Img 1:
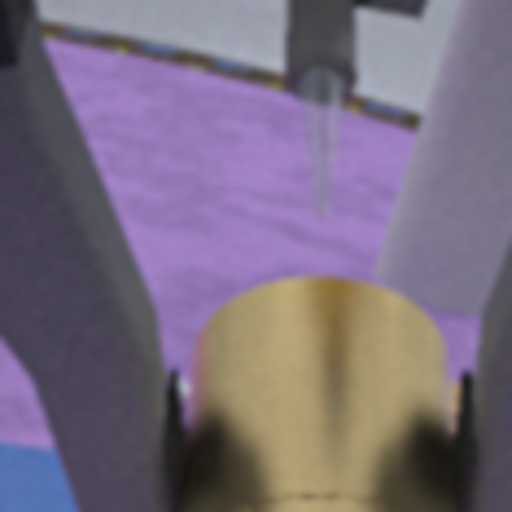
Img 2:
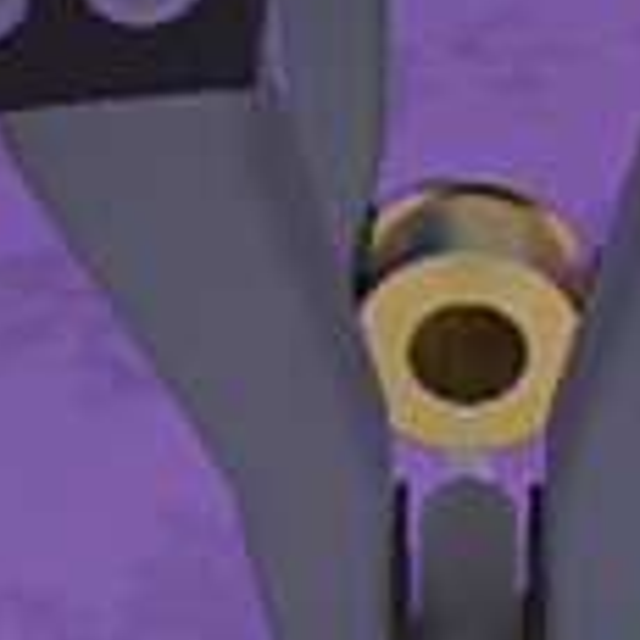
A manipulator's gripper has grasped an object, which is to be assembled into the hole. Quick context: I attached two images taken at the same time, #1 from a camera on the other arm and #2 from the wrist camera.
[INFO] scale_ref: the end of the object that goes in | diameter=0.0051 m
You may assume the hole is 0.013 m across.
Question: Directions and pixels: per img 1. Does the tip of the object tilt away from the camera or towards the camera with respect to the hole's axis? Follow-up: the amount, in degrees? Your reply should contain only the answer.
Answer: Towards, 0.4°
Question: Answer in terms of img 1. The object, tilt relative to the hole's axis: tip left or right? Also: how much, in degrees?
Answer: Right, 0.1°
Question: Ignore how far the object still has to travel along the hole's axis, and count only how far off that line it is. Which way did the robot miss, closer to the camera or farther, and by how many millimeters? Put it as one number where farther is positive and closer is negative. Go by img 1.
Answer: -1.2 mm
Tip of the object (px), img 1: (321, 215)
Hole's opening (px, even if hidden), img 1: (319, 362)
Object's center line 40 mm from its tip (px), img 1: (320, 38)
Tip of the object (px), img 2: (468, 410)
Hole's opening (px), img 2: (467, 354)
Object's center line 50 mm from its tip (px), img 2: (468, 613)
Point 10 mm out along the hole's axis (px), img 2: (467, 380)
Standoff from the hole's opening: 23.6 mm
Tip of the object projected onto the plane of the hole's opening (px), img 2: (468, 344)
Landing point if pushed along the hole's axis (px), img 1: (321, 354)
